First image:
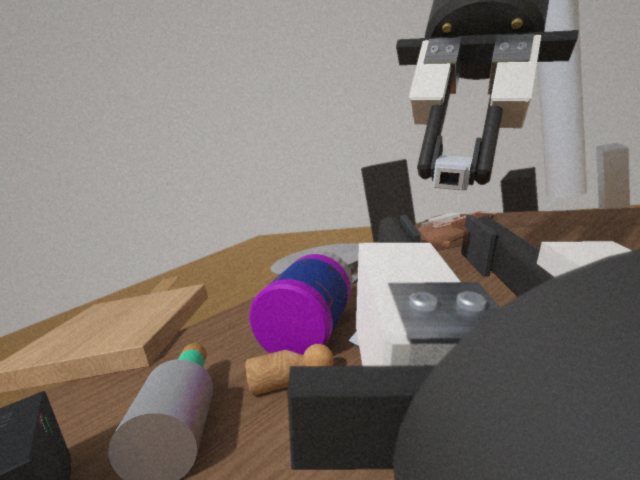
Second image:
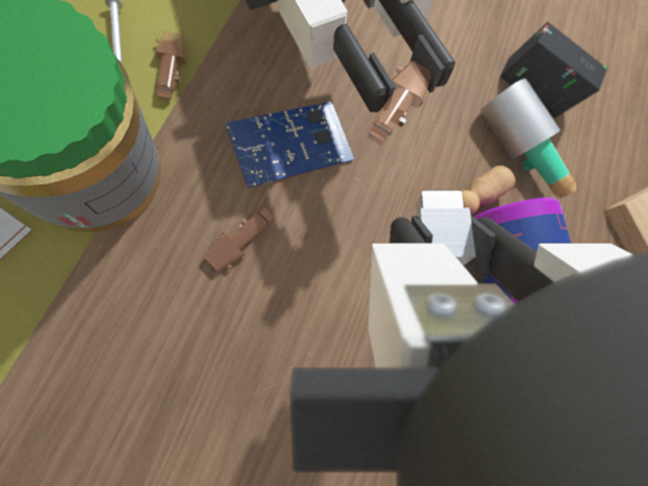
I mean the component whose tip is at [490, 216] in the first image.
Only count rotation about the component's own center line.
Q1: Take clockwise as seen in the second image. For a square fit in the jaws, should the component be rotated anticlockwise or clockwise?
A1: Anticlockwise
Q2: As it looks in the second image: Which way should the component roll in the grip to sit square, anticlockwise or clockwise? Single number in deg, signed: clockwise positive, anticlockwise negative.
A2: -9.8
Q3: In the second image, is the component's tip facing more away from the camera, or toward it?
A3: Toward
